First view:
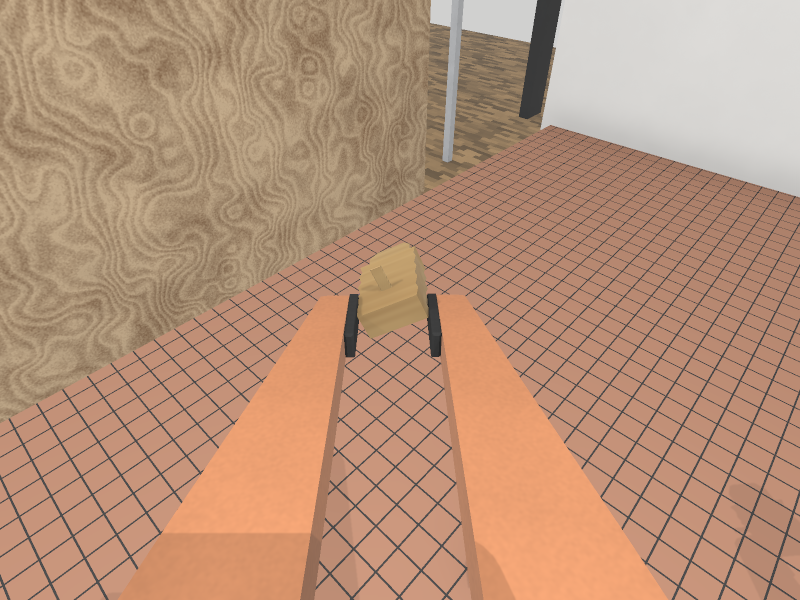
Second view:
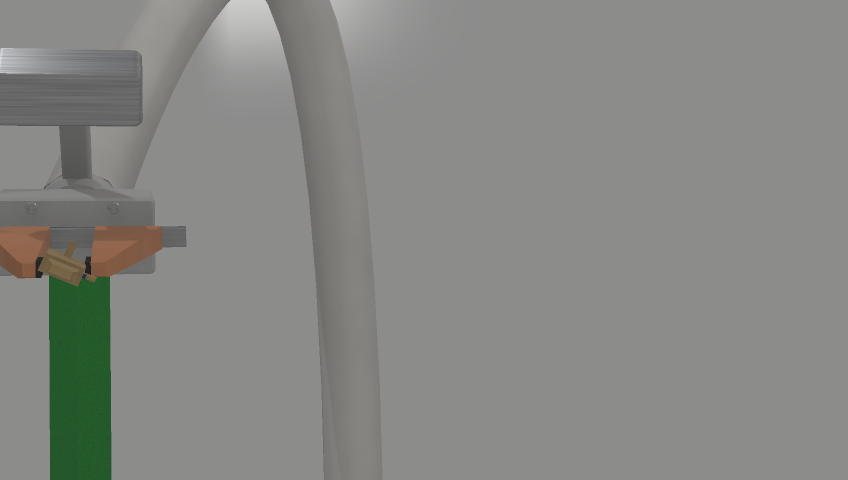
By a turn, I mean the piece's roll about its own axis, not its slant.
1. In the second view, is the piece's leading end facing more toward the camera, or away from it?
Toward
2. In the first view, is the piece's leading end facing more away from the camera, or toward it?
Away
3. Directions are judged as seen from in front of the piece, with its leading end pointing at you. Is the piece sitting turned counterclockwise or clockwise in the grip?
Clockwise
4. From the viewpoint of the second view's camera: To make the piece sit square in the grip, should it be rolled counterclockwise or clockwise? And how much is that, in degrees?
24° counterclockwise
